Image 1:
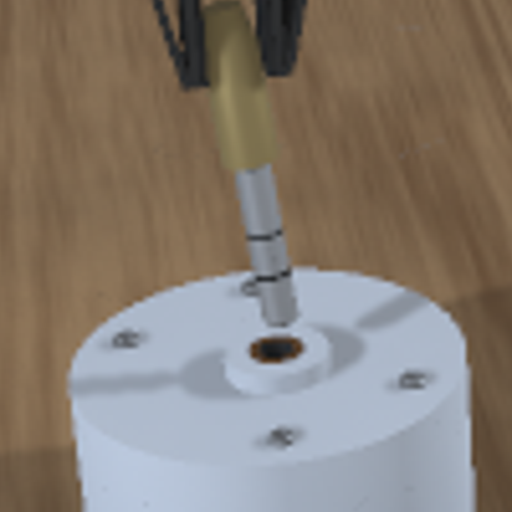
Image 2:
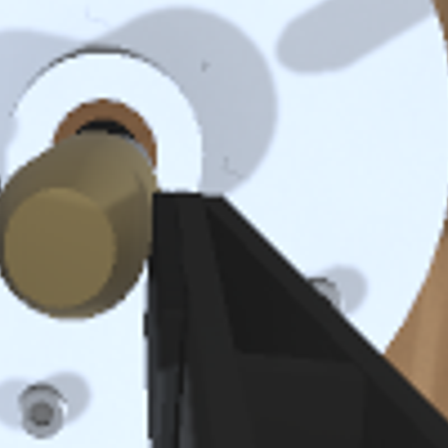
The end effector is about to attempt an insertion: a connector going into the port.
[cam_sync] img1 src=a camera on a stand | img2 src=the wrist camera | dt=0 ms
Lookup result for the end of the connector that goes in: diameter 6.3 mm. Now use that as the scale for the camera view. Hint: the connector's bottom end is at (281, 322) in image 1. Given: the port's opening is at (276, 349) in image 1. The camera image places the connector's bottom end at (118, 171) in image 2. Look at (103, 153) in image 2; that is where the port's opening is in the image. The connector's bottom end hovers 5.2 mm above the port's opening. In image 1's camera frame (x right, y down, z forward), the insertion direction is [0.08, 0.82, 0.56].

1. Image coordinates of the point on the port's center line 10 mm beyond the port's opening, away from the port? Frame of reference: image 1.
(271, 298)
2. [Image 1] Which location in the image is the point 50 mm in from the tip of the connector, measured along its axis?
(229, 46)
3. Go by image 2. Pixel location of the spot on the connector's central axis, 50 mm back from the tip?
(70, 233)
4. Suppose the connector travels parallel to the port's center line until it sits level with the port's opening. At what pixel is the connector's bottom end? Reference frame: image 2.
(117, 158)
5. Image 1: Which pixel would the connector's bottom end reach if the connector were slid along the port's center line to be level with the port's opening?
(284, 349)
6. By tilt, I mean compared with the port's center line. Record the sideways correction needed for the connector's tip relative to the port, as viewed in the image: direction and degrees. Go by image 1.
Left, 6°
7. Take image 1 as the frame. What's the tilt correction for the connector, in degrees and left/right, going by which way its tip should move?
6° left
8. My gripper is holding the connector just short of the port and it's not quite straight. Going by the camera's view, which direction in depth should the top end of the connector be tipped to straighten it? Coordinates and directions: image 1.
Toward the camera
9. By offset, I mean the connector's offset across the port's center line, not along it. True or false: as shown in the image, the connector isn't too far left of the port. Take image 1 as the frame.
True
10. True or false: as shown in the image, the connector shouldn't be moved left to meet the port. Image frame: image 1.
False
